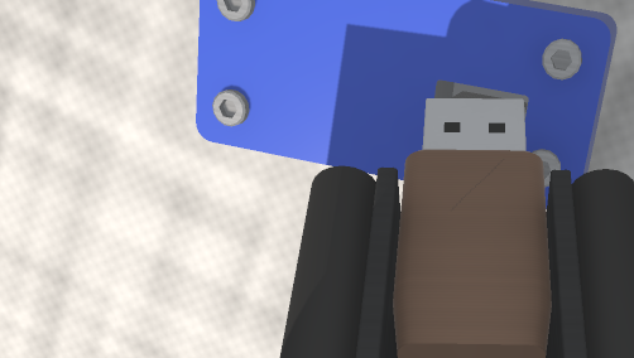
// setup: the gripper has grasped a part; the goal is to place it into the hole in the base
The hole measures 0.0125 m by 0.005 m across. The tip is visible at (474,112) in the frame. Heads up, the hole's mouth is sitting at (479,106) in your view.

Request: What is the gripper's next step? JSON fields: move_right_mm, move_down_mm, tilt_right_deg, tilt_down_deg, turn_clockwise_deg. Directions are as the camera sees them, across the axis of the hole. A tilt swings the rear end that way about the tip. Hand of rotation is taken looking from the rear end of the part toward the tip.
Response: {"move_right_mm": -0.7, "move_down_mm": 0.3, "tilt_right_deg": -9, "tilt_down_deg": -30, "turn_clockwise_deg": 5}

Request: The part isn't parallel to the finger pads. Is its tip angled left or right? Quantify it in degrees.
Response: 0.0 degrees
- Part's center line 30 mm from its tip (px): (472,298)
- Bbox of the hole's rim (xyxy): [431, 79, 529, 133]
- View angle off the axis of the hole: 13.2 degrees
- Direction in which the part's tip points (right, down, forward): [0.02, -0.78, 0.63]

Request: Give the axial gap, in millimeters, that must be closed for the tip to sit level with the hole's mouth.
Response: Unclear when looking along the axis: roughly 4 to 17 mm. A look from the side would help.
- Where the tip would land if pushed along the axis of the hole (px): (485,104)
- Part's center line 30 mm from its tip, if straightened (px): (412,157)
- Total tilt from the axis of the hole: 32.1 degrees
